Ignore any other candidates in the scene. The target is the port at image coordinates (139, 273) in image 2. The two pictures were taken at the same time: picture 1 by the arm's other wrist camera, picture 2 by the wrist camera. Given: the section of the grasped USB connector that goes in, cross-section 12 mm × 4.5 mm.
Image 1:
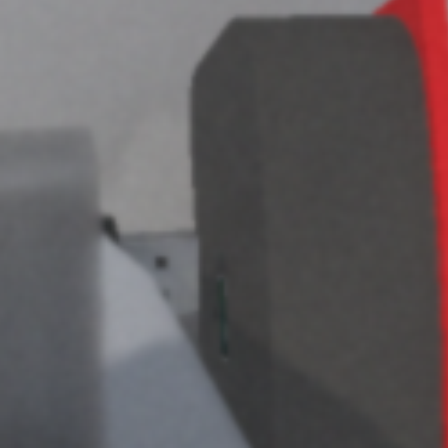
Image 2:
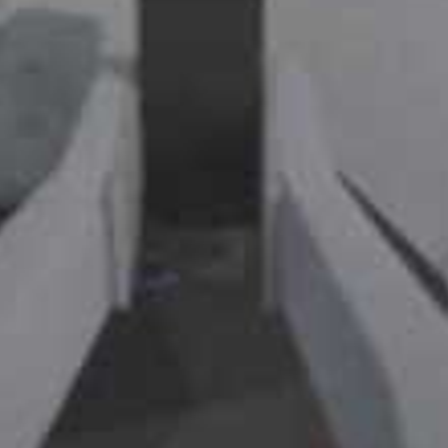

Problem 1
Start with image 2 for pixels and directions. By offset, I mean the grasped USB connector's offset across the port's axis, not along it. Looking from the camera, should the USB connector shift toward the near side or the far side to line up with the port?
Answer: Far side

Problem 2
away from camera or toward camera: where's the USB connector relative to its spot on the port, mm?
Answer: toward camera, 5.7 mm

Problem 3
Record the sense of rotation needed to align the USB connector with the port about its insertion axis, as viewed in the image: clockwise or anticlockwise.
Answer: anticlockwise

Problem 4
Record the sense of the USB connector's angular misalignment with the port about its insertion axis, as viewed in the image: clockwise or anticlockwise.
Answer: clockwise

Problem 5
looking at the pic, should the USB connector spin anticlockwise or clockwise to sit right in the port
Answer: anticlockwise

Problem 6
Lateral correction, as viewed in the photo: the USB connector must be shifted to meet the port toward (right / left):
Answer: Left

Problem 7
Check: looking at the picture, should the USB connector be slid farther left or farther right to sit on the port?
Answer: Farther left

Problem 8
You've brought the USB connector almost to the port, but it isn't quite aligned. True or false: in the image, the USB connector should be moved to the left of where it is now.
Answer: True
